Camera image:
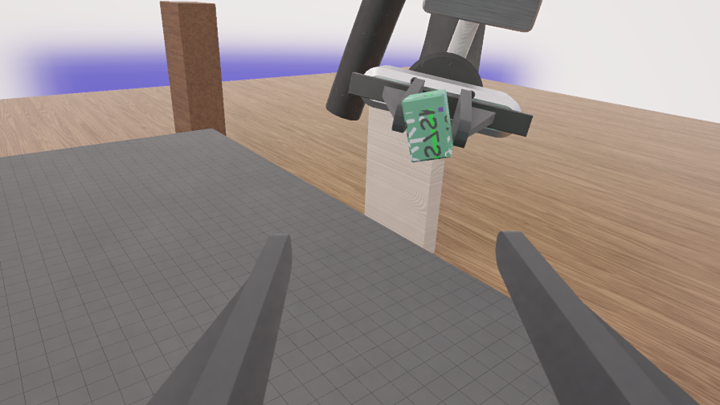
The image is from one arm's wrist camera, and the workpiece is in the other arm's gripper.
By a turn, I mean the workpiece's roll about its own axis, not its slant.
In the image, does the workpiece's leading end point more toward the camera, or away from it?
Toward
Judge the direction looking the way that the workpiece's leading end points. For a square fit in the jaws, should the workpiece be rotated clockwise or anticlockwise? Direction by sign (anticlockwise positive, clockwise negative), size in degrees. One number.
23
